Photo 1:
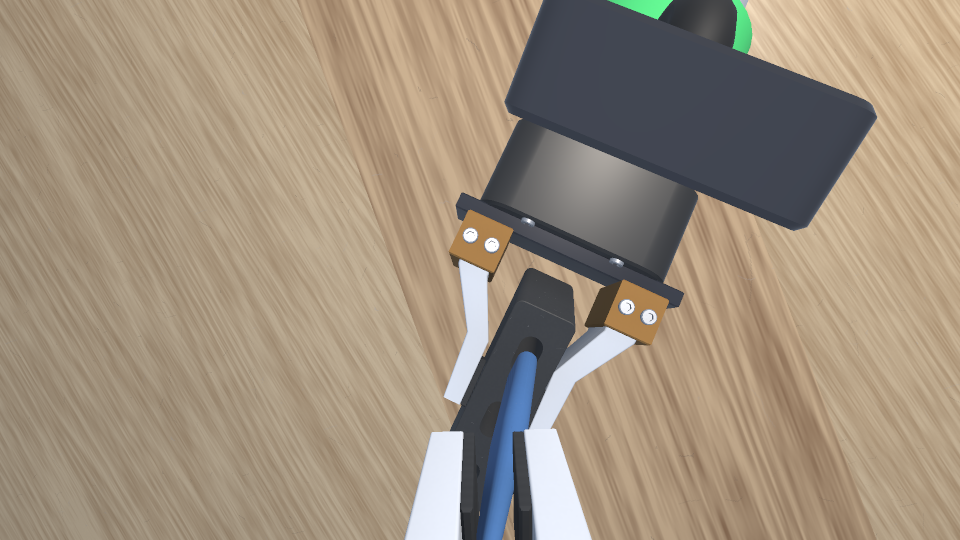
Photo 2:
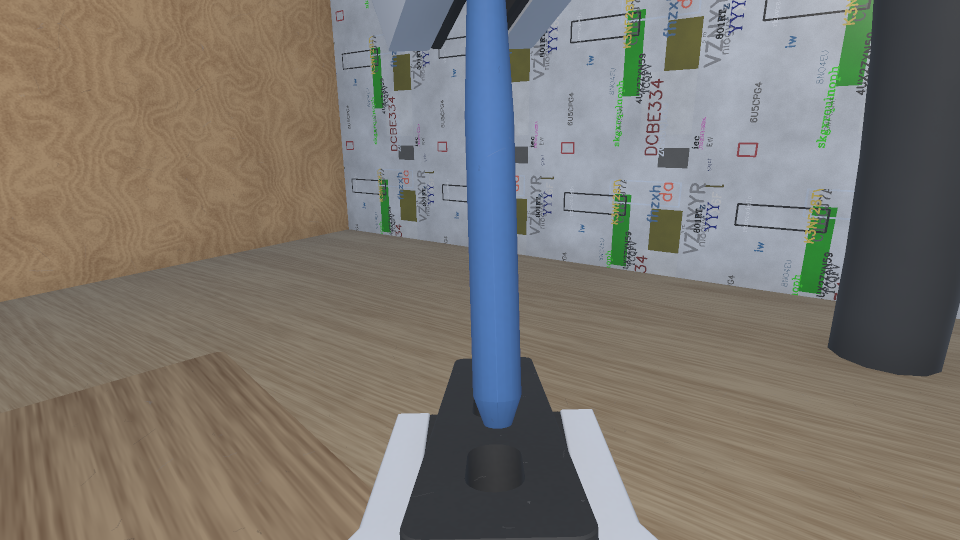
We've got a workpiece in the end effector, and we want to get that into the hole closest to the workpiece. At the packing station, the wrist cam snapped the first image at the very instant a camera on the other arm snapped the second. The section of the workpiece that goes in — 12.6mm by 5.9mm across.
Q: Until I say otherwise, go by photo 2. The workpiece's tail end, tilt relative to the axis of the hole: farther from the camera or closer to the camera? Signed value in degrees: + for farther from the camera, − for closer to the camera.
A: 0.0
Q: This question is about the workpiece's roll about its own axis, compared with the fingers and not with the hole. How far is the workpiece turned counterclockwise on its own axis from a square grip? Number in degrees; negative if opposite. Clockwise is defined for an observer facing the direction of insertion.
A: -25.2
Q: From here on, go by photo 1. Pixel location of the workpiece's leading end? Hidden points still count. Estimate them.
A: (523, 364)
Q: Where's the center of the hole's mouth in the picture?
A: (526, 356)
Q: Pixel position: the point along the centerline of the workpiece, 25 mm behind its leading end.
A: (514, 407)
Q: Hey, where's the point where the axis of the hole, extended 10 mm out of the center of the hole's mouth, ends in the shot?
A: (524, 370)
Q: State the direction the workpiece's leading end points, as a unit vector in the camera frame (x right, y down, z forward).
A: [0.17, -0.25, 0.95]
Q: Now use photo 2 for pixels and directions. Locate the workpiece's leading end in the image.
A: (497, 418)
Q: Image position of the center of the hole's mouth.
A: (494, 465)
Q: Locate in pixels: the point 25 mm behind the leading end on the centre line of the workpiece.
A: (492, 224)
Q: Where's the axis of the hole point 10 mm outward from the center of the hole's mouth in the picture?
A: (492, 389)
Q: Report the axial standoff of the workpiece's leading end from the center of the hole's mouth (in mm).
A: 6.2
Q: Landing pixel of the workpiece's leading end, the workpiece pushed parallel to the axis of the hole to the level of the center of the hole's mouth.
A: (499, 465)
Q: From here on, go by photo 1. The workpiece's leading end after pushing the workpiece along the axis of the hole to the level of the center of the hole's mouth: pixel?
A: (524, 355)
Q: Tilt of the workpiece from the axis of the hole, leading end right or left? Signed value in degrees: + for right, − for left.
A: 0.2
